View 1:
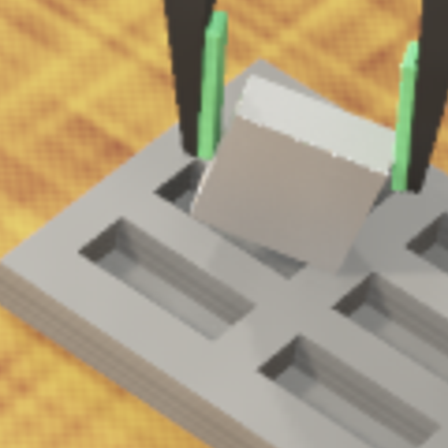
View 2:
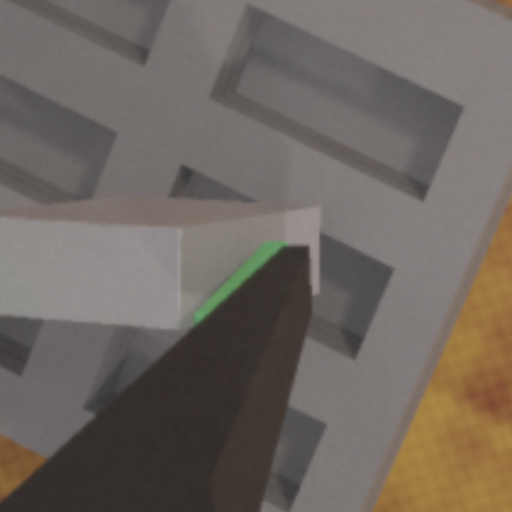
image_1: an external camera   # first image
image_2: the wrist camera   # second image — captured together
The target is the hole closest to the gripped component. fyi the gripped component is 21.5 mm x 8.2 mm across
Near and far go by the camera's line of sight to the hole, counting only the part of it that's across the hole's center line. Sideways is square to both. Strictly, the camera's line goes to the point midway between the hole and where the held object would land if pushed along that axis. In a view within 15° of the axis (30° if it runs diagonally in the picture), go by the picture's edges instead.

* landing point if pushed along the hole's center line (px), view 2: (229, 239)

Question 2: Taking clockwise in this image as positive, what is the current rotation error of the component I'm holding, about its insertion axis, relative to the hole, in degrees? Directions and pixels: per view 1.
-24°

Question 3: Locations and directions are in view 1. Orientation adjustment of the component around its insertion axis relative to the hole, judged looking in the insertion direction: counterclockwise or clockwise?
clockwise
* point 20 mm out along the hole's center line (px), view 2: (171, 310)
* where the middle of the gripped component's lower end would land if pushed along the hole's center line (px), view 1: (266, 235)
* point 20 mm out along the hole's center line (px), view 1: (268, 112)

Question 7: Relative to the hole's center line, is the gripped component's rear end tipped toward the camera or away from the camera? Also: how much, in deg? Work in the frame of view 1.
5 deg toward

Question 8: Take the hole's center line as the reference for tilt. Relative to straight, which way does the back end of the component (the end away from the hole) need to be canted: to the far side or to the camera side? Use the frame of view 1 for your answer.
Far side

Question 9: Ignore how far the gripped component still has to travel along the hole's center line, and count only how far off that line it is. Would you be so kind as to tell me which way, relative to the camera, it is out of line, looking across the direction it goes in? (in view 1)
Toward the camera

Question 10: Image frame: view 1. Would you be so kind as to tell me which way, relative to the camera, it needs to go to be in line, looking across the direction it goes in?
Away from the camera
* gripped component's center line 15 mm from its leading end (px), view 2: (121, 261)
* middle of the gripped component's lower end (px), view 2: (220, 243)
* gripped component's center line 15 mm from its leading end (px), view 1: (302, 157)
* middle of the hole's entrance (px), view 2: (268, 262)
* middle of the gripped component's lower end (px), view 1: (268, 225)
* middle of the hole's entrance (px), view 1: (241, 218)

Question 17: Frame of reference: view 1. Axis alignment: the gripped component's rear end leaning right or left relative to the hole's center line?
right

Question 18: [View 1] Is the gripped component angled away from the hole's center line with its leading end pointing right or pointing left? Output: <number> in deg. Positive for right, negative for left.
-8
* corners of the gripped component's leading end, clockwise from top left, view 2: (125, 195), (321, 205), (319, 292), (123, 278)
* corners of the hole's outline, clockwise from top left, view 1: (152, 192), (196, 157), (331, 244), (288, 280)

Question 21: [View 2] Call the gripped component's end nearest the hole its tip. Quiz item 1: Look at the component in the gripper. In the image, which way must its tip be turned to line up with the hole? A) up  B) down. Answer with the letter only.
A
